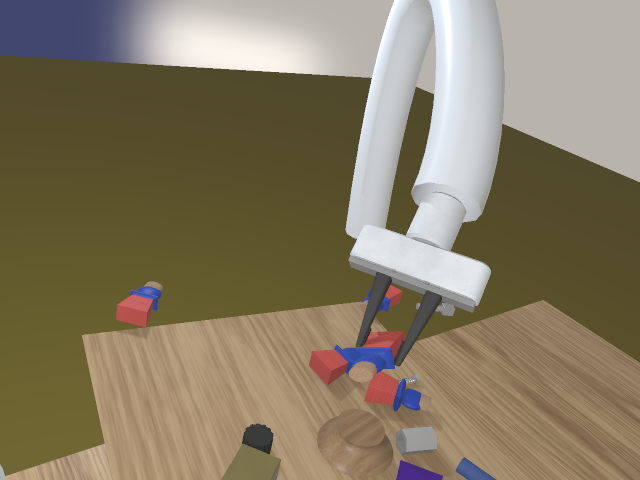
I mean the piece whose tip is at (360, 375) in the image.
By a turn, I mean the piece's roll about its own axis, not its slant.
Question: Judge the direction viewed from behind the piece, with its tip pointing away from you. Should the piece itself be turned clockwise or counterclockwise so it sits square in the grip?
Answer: Counterclockwise
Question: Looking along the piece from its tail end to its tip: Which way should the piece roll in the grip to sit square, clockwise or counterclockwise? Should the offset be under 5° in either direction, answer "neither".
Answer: Counterclockwise
